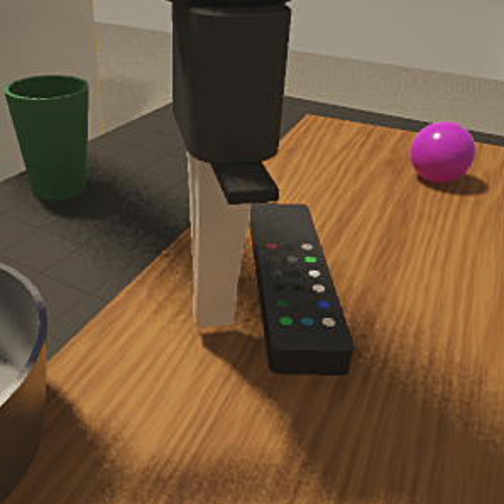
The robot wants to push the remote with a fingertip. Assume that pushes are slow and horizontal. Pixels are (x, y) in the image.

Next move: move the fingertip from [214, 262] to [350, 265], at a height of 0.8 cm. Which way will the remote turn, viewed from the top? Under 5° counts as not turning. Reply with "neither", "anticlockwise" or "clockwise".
clockwise
